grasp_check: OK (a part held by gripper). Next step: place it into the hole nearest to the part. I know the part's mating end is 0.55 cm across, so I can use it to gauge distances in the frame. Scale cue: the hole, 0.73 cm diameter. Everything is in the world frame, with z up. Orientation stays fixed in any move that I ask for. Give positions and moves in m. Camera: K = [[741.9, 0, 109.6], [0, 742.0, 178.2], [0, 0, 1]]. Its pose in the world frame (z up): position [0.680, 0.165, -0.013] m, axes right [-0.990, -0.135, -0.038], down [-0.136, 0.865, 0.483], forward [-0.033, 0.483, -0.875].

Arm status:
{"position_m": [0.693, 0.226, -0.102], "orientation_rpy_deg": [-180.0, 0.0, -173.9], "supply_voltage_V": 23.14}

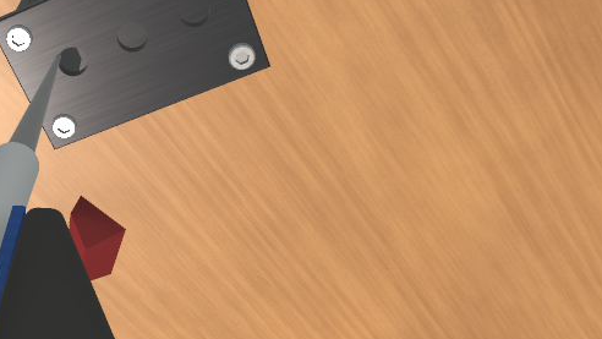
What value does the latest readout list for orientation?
[-180.0, 0.0, -173.9]
